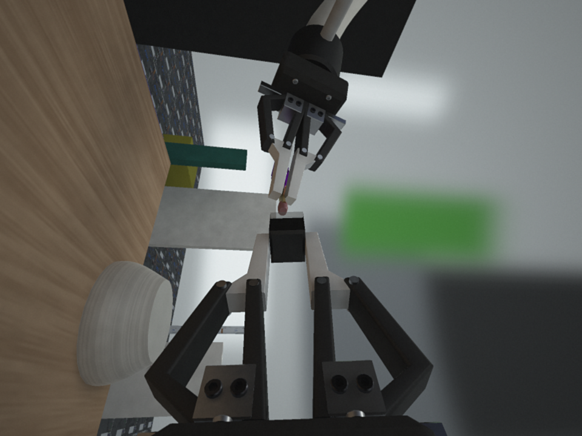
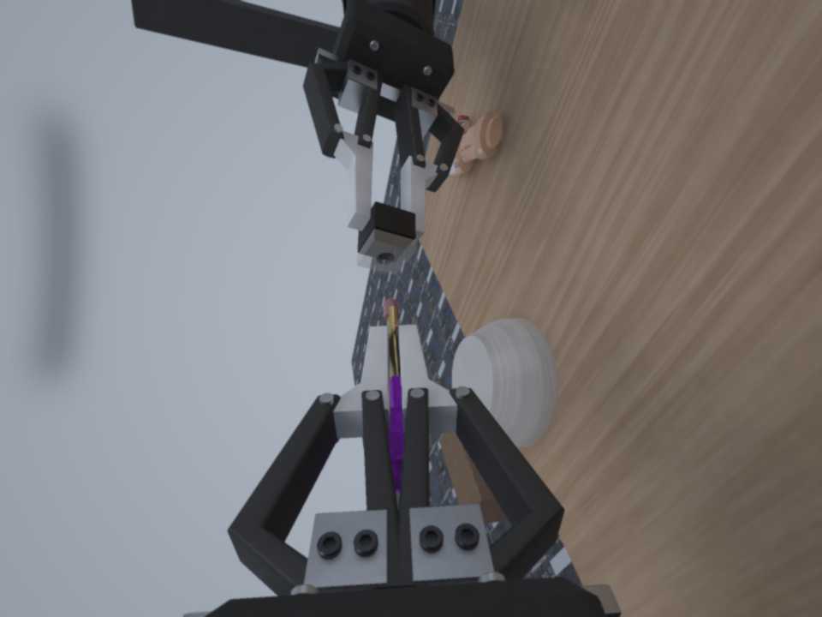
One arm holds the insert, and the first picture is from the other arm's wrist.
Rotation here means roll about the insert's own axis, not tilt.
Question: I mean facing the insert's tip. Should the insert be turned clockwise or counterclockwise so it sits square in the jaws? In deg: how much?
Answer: 9° clockwise
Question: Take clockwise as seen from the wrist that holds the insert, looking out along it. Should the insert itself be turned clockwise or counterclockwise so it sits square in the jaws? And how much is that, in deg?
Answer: 9° counterclockwise
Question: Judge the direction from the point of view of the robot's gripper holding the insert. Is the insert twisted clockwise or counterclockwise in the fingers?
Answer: clockwise
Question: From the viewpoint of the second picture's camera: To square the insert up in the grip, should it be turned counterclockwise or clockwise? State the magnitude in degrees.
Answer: 9° counterclockwise
